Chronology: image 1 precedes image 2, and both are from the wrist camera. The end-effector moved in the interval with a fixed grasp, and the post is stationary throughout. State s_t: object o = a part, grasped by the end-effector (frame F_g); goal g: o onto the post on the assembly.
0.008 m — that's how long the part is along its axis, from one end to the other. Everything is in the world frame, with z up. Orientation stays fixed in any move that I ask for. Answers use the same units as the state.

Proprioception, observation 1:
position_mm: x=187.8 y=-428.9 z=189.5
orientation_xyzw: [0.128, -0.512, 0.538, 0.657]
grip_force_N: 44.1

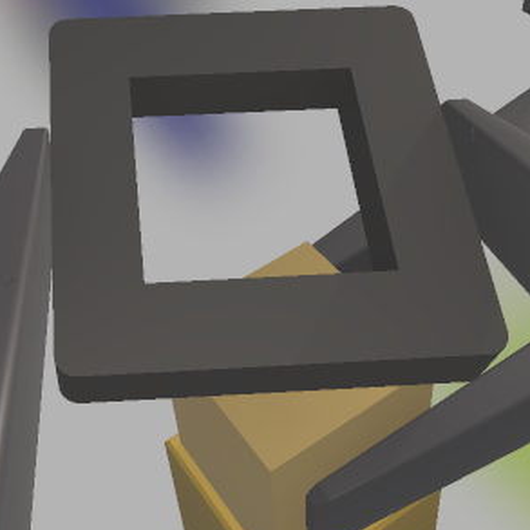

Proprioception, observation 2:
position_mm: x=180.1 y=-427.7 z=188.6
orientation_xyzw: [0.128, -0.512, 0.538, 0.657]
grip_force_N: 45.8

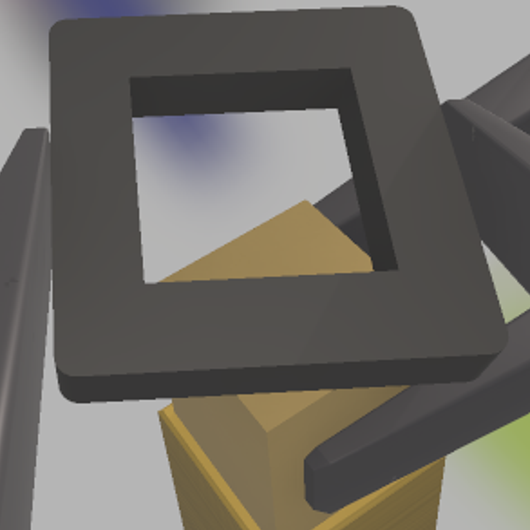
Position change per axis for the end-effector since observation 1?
x=-7.7 y=1.2 z=-0.9
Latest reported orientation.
[0.128, -0.512, 0.538, 0.657]
